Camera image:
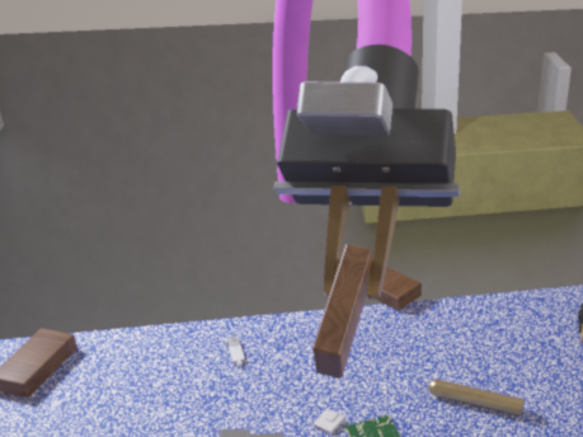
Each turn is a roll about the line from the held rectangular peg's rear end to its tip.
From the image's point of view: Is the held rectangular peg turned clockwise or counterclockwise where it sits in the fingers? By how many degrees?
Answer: Clockwise, 9 degrees
